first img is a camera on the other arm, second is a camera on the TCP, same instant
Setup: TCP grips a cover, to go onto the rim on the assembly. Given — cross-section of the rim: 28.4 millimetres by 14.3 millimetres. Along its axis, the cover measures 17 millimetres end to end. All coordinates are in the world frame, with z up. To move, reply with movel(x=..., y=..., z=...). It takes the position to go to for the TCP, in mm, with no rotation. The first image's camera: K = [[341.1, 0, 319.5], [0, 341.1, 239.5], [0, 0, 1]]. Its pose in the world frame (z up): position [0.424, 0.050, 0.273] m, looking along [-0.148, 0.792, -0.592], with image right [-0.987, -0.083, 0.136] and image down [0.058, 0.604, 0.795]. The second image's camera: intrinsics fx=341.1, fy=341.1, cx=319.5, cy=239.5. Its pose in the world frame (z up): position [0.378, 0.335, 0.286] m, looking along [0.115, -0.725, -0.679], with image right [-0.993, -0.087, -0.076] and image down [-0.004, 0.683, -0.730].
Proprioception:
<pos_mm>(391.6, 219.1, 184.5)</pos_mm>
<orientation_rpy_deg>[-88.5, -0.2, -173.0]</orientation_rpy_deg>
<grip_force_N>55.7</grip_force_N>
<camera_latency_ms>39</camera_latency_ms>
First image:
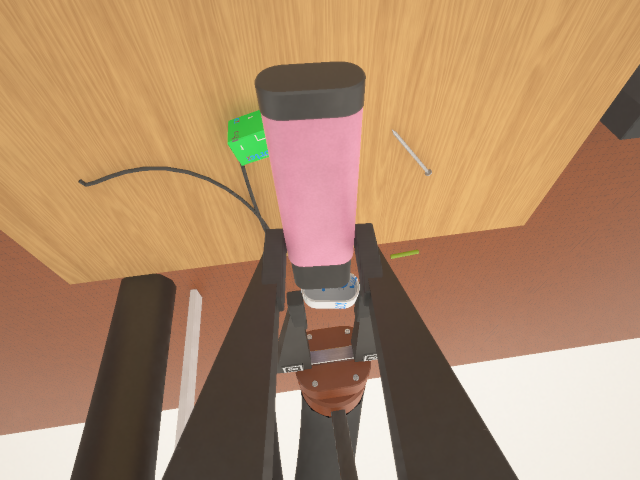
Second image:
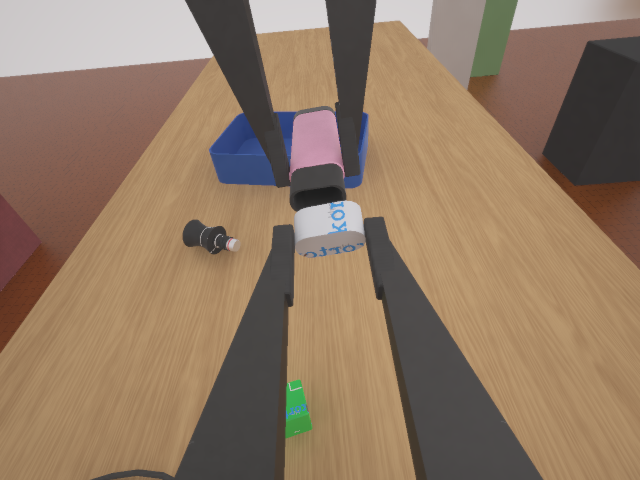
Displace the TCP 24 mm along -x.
movel(x=367.6, y=219.1, z=184.5)
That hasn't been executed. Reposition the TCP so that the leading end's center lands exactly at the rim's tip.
movel(x=397.2, y=207.2, z=184.9)
